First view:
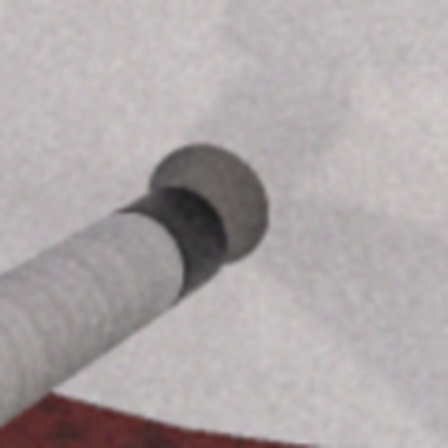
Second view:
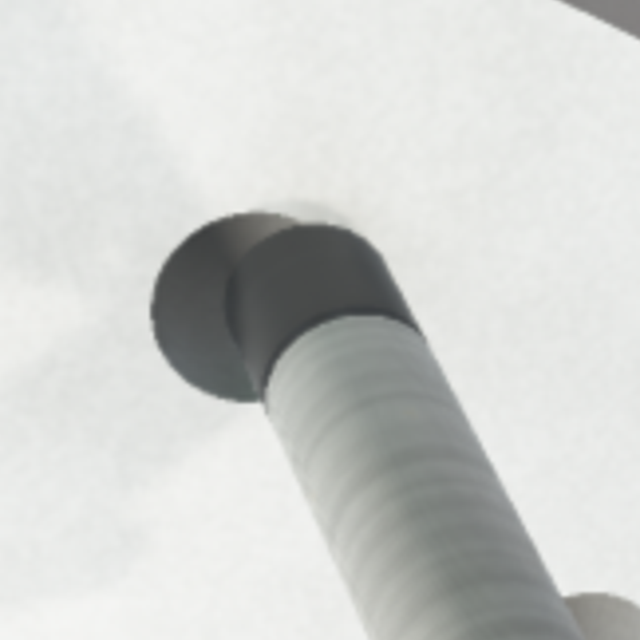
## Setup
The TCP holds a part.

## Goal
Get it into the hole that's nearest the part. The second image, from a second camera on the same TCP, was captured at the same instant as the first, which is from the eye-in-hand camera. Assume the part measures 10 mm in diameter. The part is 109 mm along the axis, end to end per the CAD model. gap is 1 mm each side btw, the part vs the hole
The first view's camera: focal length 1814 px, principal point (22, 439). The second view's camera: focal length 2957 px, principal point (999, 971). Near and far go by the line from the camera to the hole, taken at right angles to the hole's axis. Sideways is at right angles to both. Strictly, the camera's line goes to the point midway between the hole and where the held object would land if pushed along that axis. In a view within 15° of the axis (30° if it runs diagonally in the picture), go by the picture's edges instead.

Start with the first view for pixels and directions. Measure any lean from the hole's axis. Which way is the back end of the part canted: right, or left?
It's canted left.

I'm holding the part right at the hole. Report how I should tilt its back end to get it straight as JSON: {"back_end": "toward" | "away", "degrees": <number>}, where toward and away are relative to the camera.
{"back_end": "away", "degrees": 3}

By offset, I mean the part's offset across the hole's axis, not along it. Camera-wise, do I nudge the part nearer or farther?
nearer

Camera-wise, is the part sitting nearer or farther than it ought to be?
farther
